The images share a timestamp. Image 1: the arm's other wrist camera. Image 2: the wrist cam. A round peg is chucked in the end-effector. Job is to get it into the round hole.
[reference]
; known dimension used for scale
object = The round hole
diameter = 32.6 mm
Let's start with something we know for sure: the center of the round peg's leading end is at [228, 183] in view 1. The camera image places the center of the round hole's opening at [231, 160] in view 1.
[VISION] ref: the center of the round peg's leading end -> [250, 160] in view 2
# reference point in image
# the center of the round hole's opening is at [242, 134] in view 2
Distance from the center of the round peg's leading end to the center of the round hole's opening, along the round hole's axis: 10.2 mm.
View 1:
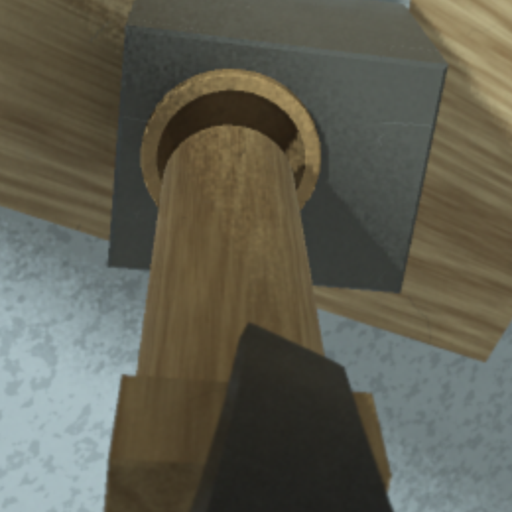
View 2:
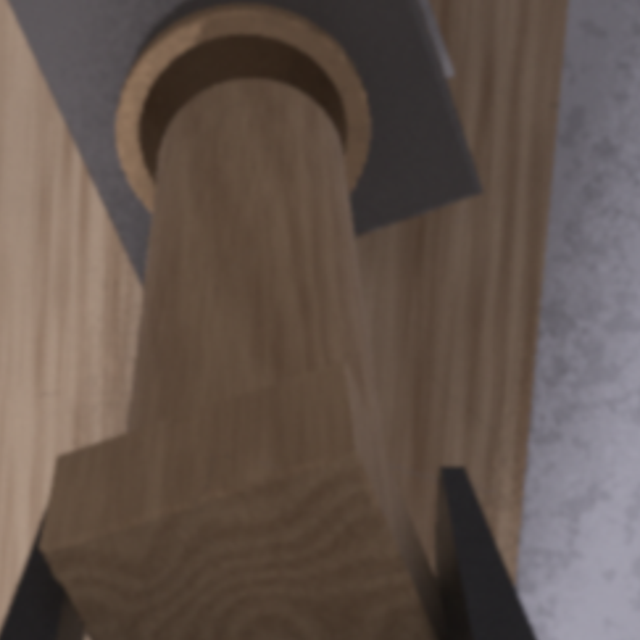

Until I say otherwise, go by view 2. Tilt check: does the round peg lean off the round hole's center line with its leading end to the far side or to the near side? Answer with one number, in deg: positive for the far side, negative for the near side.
0.0
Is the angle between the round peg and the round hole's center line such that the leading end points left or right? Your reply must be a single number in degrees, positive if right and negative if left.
0.1
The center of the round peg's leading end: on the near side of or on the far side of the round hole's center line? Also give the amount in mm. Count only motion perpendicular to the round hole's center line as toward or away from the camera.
0 mm
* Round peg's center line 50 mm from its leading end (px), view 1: [231, 303]
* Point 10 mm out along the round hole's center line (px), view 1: [231, 178]
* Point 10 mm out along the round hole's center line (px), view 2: [242, 159]
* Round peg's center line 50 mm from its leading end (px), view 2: [252, 318]
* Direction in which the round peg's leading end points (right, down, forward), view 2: [0.03, -0.47, 0.88]
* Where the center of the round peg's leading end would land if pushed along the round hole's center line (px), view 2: [250, 135]
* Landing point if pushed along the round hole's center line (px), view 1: [228, 165]
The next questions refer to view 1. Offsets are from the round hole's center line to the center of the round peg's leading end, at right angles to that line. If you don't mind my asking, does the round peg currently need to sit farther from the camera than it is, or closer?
closer
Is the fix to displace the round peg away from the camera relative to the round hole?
No
